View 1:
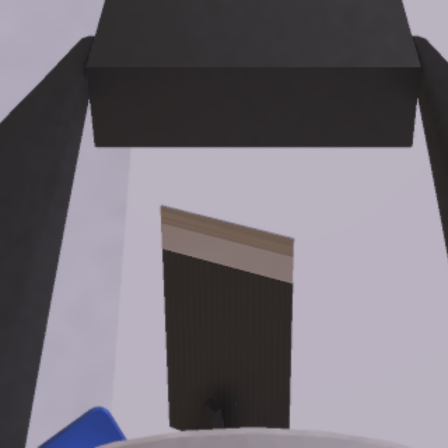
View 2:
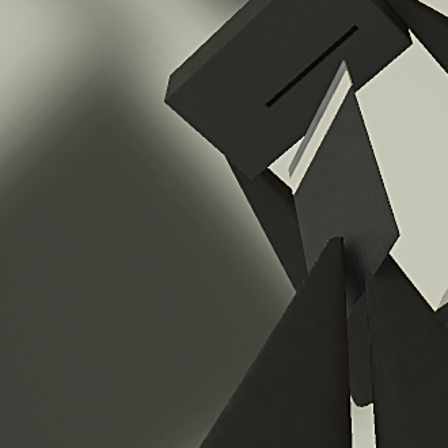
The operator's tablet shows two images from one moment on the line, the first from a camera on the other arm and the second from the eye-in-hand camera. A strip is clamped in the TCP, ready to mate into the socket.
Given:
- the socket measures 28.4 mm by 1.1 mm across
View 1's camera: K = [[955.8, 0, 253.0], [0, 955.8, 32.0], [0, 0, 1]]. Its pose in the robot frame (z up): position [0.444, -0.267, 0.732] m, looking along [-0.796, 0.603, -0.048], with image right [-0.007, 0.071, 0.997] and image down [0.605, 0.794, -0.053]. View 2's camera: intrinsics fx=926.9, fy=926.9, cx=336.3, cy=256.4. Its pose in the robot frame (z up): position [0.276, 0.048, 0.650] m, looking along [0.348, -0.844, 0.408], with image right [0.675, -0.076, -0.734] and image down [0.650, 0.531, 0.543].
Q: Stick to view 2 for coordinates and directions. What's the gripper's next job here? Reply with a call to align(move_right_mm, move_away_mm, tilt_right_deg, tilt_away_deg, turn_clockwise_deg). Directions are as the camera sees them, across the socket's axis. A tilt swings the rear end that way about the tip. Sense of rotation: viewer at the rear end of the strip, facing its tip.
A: align(0.0, 0.2, -5, -6, 23)
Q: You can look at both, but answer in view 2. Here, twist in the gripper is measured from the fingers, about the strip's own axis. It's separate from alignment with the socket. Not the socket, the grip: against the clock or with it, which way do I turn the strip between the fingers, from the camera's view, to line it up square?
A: against
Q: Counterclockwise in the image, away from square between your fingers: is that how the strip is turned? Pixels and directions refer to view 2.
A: No
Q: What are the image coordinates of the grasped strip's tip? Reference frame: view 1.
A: (225, 221)
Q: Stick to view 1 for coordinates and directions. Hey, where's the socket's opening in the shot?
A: (224, 107)
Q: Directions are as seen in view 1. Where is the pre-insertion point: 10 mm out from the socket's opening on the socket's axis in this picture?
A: (225, 152)
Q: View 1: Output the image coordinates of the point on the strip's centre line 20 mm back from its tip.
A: (226, 306)
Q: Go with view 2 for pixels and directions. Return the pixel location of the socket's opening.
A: (311, 67)
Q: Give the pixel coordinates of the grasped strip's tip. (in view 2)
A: (315, 116)
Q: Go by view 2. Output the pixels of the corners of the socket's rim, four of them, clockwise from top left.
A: (266, 104), (355, 26), (358, 29), (269, 107)
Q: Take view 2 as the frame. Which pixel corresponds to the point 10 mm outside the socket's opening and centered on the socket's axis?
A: (312, 85)
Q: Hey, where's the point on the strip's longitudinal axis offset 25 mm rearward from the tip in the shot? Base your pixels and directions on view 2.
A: (332, 185)
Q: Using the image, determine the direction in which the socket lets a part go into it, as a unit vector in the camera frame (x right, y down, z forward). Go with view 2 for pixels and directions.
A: [-0.05, -0.56, 0.82]
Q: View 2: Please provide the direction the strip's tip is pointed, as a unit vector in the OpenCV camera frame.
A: [-0.14, -0.63, 0.76]
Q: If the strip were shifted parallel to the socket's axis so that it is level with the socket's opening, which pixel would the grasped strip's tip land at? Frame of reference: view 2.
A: (311, 66)
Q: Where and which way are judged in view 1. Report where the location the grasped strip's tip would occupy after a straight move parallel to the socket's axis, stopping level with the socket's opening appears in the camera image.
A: (223, 106)
